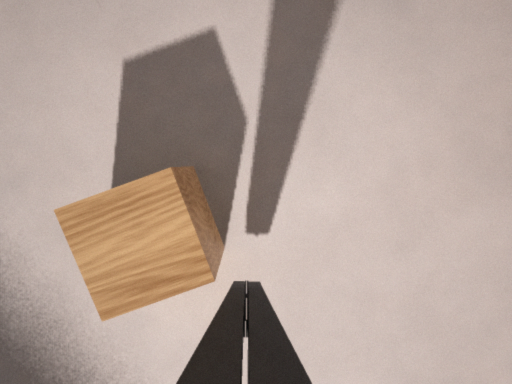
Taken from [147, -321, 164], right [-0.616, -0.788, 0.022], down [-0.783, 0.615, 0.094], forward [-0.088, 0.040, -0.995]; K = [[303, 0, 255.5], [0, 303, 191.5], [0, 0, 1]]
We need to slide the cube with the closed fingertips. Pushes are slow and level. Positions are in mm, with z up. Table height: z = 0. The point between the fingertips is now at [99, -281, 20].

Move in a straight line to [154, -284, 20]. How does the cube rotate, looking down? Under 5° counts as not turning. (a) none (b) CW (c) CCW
c

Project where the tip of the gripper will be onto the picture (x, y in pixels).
[180, 199]

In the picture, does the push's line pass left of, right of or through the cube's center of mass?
Right of it

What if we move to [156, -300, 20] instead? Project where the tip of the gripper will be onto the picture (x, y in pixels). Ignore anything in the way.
[203, 175]

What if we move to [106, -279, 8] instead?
[236, 272]

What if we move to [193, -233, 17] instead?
[48, 200]
